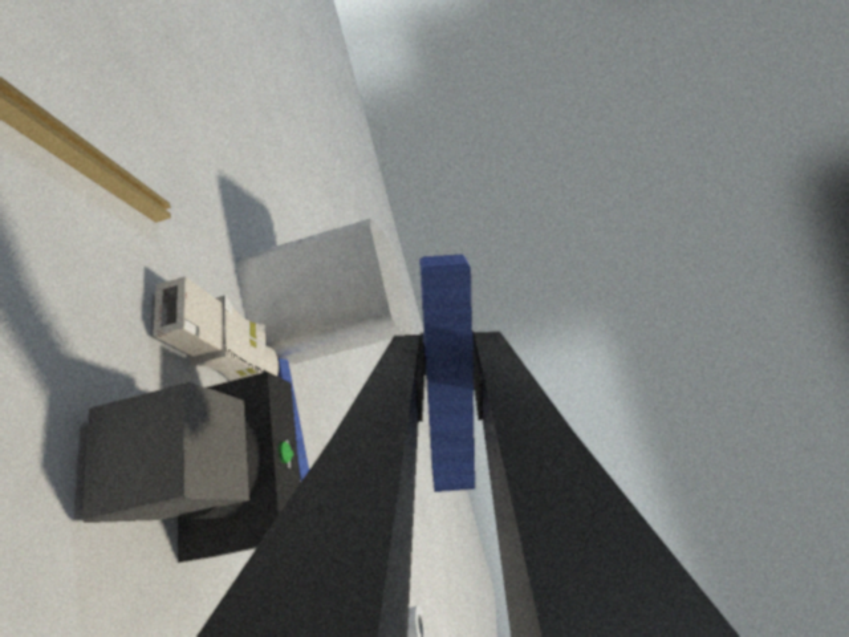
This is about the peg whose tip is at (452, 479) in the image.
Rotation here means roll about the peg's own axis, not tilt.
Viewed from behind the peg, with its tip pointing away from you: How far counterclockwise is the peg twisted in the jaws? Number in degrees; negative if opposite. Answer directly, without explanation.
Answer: 4.5
